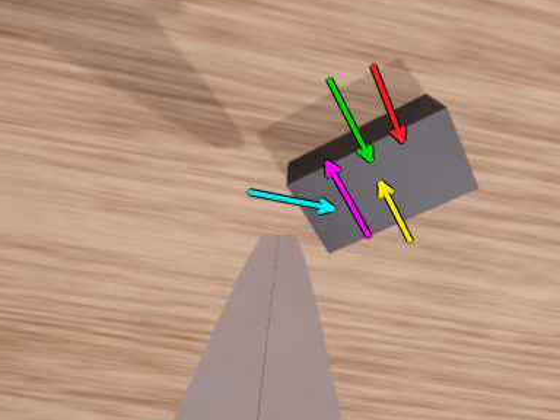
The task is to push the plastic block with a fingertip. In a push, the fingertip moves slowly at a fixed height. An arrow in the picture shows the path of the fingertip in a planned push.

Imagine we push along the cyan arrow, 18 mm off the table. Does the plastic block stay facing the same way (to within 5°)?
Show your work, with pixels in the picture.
The push goes from [249, 192] to [332, 208].
In the picture, it goes mostly right.
The center of mass is at [377, 174].
The push's line passes below the center of mass.
Pushing right, below the center of mass, turns it counterclockwise.
Answer: No.
